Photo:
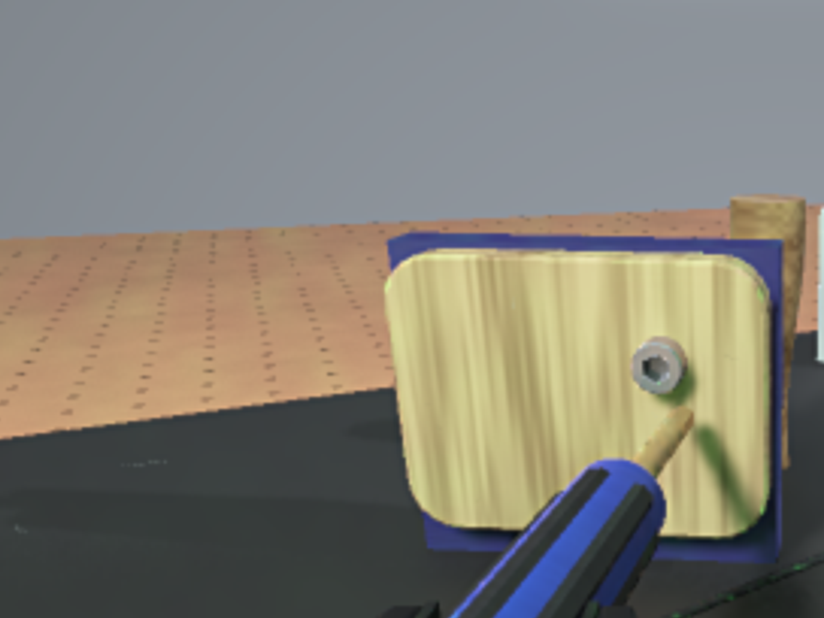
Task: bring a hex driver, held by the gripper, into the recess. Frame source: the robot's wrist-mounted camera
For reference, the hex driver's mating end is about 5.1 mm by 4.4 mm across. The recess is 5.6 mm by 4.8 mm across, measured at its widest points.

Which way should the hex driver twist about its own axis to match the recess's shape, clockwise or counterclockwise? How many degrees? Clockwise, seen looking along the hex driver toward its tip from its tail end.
Hard to tell from this view: probably between 17 degrees clockwise and 10 degrees counterclockwise. A closer look or another angle would help.
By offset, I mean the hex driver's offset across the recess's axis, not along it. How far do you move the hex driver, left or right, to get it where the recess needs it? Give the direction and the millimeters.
5 mm left
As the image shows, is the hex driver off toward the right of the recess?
Yes
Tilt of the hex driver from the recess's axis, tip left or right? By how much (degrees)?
Right, 1 degree
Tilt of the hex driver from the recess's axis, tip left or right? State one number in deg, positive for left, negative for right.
-1
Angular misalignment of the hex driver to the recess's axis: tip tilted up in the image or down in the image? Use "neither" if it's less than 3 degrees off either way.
neither
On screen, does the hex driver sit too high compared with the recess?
No
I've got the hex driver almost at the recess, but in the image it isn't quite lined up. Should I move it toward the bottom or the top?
top
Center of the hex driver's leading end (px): [682, 416]
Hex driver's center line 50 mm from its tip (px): [621, 500]
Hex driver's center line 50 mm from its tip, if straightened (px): [628, 508]
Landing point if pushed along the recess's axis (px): [685, 413]
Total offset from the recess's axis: 10 mm
